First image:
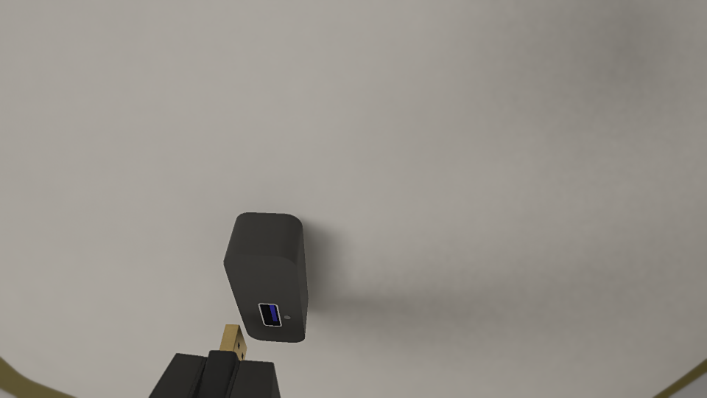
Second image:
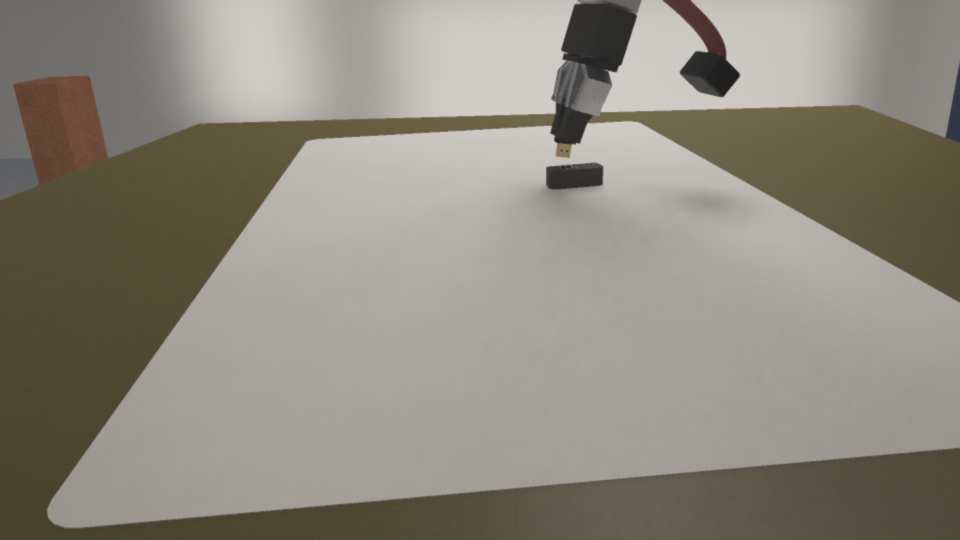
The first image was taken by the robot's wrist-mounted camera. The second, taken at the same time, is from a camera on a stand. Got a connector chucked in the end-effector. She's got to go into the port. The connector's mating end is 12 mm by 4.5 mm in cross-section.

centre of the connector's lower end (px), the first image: [236, 336]
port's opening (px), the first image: [270, 315]
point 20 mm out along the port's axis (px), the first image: [262, 373]
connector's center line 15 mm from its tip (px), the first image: [228, 375]
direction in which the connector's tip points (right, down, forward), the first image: [-0.04, -0.52, 0.85]
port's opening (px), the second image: [568, 167]
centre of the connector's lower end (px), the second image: [562, 156]
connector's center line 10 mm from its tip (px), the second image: [564, 145]
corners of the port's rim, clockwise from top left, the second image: [560, 167], [574, 166], [576, 167], [561, 168]
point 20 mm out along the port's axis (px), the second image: [568, 144]
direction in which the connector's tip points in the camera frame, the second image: [-0.13, 0.93, 0.35]
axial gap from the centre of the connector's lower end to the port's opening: 0.7 cm
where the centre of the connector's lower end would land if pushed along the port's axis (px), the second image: [562, 165]
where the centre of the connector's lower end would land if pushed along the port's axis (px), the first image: [240, 316]

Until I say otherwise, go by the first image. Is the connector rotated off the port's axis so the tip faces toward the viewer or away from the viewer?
away

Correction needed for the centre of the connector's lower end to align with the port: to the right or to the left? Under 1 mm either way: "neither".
right

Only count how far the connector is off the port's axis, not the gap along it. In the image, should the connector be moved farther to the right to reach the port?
Yes

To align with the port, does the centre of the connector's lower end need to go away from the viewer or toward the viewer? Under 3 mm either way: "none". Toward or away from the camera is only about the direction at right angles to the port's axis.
toward

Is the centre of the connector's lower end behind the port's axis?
yes

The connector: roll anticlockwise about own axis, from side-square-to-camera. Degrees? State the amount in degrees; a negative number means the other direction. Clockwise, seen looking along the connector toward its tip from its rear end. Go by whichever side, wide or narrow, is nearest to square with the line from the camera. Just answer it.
+20

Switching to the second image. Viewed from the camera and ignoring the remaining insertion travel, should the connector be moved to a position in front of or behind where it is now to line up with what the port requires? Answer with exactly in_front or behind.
in_front

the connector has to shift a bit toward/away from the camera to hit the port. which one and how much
toward, 9 mm
